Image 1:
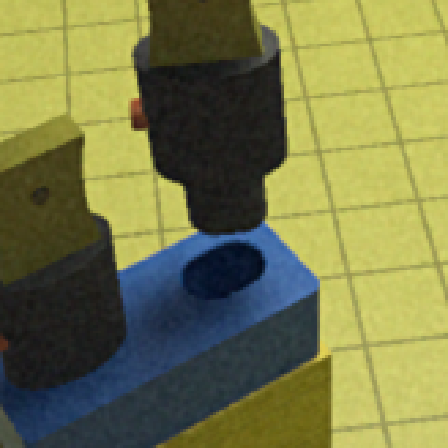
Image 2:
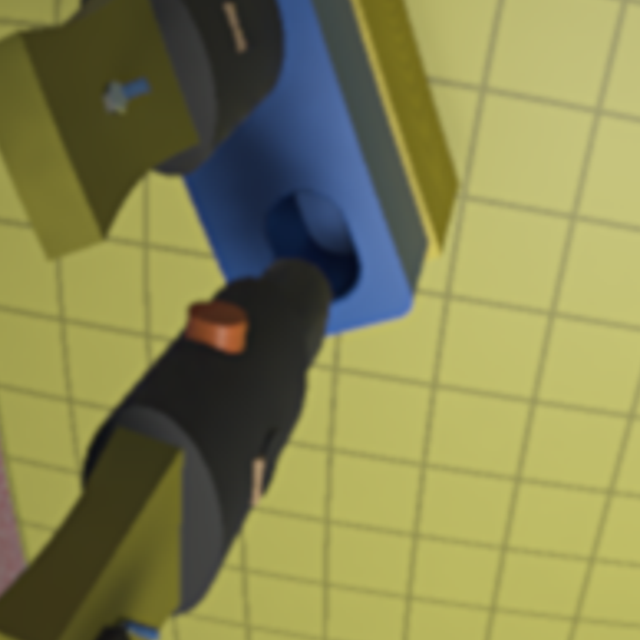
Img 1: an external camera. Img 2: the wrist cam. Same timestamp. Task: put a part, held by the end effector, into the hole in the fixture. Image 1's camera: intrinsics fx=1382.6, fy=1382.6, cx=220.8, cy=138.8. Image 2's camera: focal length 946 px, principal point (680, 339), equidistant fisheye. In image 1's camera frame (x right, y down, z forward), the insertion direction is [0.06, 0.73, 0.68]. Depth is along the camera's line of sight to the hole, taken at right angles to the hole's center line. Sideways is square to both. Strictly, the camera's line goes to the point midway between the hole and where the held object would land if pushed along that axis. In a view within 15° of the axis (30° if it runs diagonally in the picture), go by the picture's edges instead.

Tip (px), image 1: (228, 214)
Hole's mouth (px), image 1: (223, 269)
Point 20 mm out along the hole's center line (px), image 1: (219, 226)
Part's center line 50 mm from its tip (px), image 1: (213, 104)
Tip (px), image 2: (293, 310)
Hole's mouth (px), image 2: (312, 249)
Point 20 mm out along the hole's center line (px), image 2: (291, 290)
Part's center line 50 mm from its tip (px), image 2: (202, 439)
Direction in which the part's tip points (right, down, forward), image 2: [-0.04, -0.45, 0.89]
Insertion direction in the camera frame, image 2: [-0.11, -0.50, 0.86]
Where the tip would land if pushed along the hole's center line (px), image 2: (317, 262)
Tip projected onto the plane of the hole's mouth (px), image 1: (232, 264)
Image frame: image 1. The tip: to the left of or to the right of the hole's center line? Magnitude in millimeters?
Right, 2.8 mm
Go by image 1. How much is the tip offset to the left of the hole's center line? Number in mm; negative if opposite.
-2.8
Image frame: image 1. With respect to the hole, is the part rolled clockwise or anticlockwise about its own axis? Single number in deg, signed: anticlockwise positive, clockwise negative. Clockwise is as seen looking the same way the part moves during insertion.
-30
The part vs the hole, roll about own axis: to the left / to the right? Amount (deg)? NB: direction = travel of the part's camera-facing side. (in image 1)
Left, 30°
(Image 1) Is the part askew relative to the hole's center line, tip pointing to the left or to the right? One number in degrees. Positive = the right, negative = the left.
2
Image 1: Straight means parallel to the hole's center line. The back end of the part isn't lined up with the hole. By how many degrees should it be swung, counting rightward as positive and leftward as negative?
+2°
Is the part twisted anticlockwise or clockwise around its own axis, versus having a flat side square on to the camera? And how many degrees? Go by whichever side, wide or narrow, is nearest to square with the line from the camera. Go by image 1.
Clockwise, 4°
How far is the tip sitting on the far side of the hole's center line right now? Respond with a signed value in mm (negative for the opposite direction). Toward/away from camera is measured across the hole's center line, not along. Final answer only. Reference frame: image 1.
1.6
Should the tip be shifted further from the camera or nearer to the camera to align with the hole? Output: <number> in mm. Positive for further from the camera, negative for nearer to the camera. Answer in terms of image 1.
-1.6
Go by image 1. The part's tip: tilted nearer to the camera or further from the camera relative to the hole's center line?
Further
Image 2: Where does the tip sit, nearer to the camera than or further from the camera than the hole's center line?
Further
